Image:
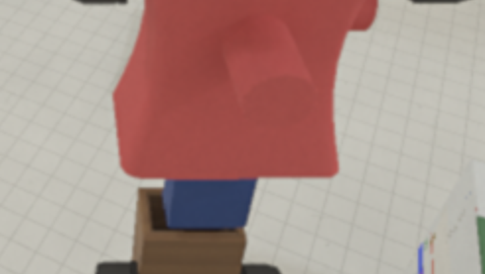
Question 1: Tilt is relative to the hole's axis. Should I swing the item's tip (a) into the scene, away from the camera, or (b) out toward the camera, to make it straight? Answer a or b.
a
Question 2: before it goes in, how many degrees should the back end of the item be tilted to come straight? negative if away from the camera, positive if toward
+2°
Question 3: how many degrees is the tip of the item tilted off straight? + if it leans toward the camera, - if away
+2°
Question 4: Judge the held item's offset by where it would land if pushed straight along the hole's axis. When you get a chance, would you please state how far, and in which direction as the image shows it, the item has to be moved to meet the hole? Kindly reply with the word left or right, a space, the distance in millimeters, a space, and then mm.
left 1.9 mm
